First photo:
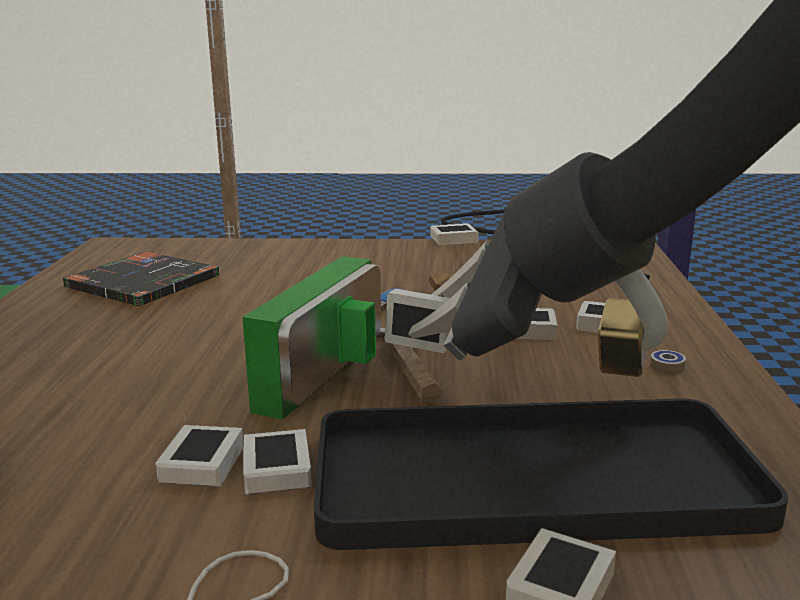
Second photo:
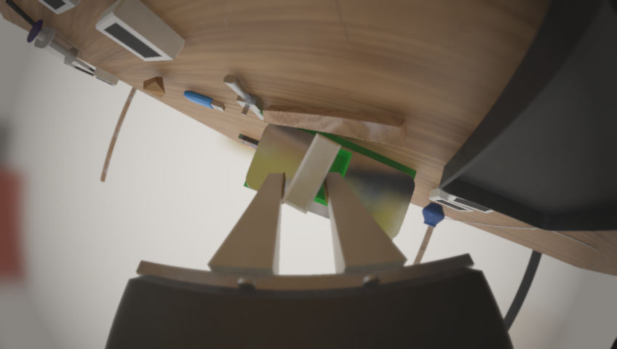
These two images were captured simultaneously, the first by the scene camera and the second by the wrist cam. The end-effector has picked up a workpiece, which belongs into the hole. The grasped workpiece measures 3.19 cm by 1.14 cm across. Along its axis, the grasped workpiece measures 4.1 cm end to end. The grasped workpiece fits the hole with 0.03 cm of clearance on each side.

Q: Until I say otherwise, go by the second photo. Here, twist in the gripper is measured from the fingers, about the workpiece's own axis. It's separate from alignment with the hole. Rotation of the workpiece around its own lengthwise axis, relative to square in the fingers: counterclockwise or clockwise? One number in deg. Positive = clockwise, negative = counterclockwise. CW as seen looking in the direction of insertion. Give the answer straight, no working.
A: 28
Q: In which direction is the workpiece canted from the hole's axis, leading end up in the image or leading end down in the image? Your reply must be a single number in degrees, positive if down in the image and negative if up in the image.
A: 2
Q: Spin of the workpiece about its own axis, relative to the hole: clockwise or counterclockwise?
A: clockwise
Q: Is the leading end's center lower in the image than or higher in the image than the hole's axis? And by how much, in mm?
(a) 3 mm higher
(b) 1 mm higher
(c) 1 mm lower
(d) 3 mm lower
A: d
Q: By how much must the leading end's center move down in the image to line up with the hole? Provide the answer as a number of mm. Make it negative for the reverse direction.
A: -3
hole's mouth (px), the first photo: [370, 333]
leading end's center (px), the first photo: [388, 315]
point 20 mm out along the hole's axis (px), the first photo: [400, 338]
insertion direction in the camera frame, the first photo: [-0.92, -0.12, 0.37]
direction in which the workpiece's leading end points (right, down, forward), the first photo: [-0.93, -0.16, 0.34]
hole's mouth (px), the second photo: [332, 174]
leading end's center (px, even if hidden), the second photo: [307, 179]
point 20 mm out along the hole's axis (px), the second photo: [337, 173]
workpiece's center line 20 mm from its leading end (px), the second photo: [309, 176]
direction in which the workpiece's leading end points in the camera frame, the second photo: [-0.02, 0.08, 1.00]
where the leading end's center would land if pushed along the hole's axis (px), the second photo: [307, 179]
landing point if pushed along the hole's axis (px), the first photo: [378, 313]
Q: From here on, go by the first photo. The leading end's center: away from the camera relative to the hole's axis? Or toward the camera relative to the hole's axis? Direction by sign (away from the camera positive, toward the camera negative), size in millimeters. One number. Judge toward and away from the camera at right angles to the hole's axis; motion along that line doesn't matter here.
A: 9
